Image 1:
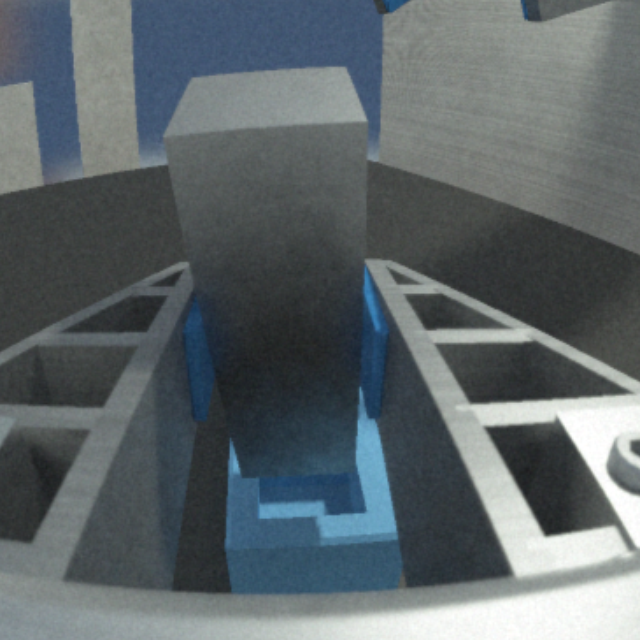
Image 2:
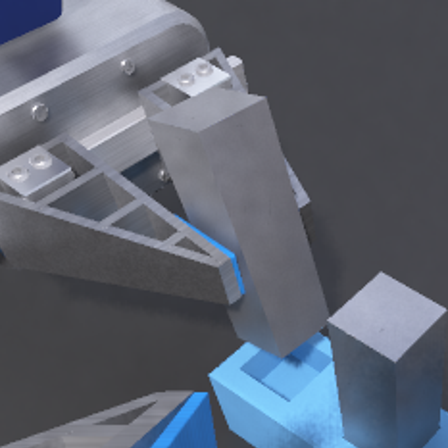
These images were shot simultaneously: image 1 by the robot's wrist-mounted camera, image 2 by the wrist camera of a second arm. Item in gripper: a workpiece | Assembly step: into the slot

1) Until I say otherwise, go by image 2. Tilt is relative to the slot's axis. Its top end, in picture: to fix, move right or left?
right
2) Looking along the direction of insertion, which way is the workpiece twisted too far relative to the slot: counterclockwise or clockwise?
clockwise
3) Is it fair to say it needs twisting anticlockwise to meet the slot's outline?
Yes
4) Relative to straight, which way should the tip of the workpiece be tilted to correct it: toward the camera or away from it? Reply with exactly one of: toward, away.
away
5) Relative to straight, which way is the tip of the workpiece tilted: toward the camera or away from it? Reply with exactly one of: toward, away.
toward
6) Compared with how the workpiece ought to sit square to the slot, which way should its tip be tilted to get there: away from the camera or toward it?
Away from the camera
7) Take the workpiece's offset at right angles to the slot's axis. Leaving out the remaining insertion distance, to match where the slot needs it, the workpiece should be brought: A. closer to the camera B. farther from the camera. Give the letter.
A
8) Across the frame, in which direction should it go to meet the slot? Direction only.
left
